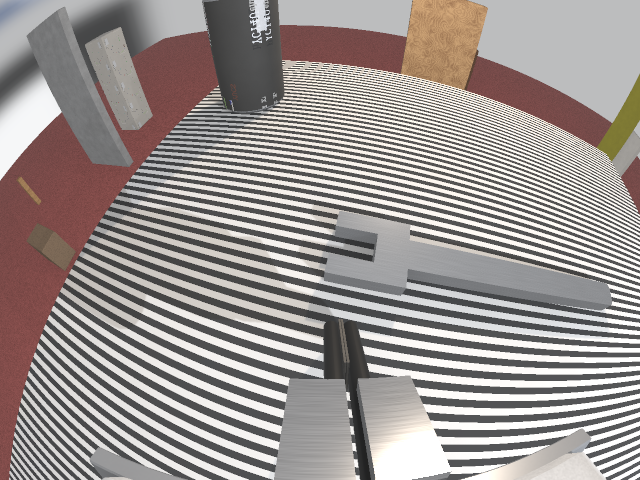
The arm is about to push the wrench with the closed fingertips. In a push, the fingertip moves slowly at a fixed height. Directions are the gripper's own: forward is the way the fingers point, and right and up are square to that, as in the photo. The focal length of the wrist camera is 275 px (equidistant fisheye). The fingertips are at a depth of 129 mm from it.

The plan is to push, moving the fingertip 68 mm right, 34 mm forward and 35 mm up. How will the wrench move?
It slides, and turns clockwise by about 15° (seen from above).

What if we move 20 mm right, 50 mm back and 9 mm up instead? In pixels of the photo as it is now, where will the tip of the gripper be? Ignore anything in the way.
(412, 380)

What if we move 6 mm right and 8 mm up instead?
(353, 317)

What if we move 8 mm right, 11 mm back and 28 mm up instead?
(363, 286)
